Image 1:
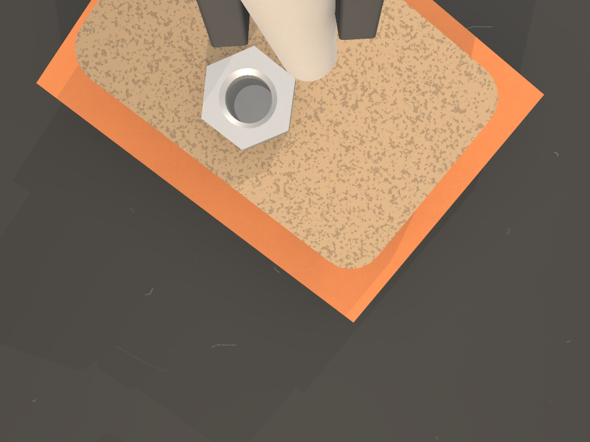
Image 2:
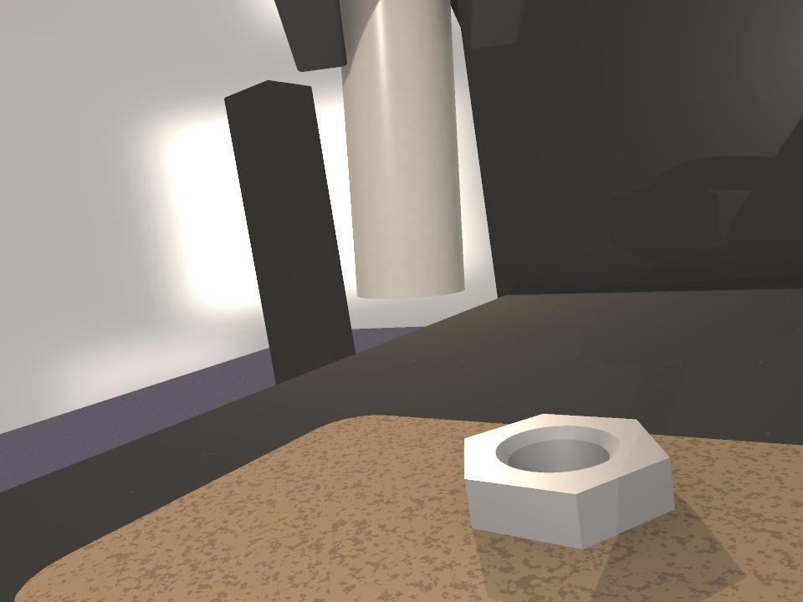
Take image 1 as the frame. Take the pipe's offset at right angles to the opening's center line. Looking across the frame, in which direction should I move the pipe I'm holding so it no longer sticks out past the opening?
To the left.
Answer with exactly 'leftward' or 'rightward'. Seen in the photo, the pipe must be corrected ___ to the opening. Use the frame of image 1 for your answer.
leftward
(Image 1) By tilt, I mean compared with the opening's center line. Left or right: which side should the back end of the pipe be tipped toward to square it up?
Right
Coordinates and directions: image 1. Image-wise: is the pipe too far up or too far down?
Too far up
